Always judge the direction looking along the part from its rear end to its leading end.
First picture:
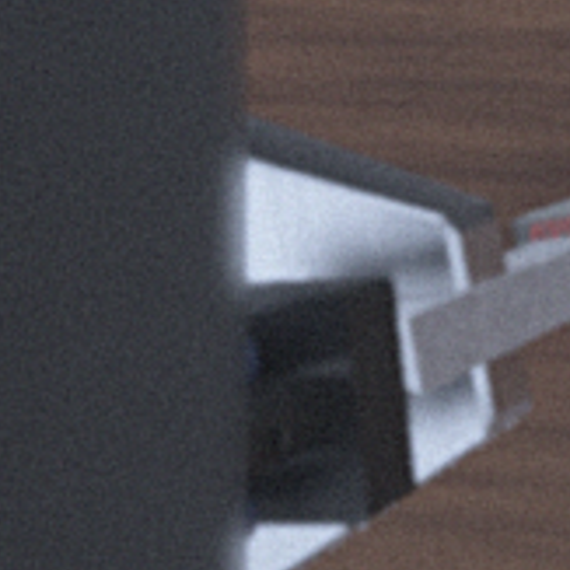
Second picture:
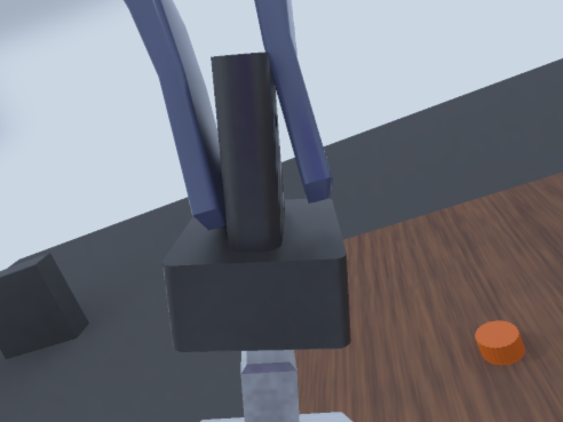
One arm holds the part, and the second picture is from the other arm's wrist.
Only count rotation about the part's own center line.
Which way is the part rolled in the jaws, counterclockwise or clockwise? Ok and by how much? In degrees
counterclockwise, 1°

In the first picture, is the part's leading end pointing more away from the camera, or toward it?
away

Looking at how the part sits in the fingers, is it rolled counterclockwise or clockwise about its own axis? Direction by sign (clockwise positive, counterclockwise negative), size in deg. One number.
-1
